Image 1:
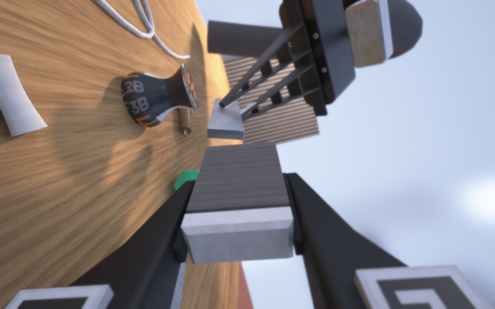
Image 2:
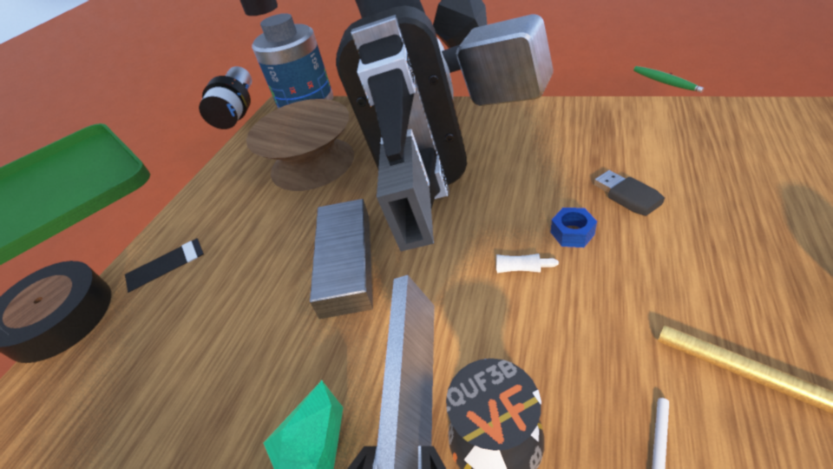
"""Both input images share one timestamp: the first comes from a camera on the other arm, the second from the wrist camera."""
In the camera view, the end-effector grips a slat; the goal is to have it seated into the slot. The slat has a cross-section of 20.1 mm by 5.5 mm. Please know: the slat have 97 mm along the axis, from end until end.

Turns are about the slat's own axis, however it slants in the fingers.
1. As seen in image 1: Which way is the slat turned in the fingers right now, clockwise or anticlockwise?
clockwise

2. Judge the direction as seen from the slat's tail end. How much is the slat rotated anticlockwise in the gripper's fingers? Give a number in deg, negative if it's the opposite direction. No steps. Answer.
28

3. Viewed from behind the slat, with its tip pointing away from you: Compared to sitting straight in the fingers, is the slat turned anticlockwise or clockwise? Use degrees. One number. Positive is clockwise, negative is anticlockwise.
-28

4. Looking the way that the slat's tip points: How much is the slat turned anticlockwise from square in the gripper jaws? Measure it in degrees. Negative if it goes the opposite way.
28
